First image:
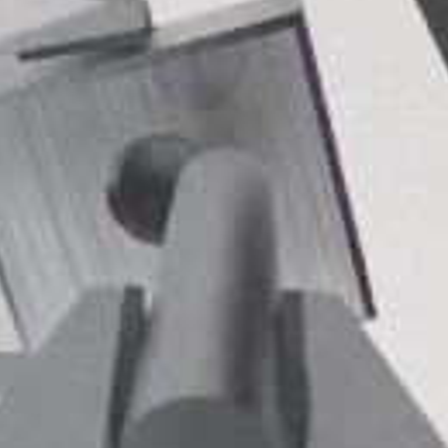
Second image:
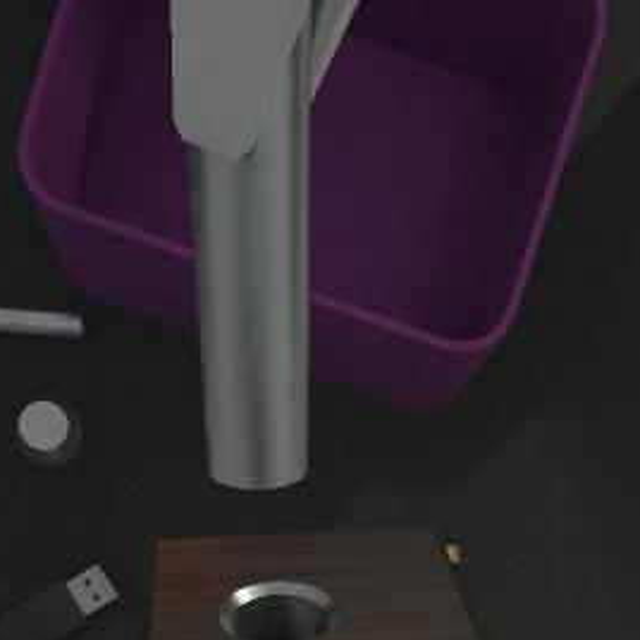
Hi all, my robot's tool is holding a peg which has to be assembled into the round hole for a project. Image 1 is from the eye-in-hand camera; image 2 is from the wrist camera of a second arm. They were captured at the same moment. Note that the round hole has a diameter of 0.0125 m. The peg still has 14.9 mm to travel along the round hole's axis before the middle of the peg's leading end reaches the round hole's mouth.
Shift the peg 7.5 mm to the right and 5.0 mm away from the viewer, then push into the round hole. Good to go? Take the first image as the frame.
No. That move goes the wrong way. Move the peg 7.5 mm to the left and 5.0 mm away from the viewer. Then slide it straight in.
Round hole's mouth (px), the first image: (164, 191)
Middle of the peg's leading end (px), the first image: (226, 199)
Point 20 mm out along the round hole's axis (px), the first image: (152, 244)
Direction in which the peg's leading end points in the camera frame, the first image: [0.05, -0.42, 0.91]
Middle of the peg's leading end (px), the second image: (258, 467)
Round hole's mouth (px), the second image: (279, 611)
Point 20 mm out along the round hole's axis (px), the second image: (273, 456)
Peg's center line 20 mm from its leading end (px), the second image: (252, 290)
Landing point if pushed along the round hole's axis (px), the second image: (263, 576)
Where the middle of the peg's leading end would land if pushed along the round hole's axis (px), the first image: (229, 162)

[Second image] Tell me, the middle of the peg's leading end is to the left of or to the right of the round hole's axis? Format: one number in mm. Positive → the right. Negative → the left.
-1.8

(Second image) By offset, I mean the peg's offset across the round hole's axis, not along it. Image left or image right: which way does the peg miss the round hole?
Image left
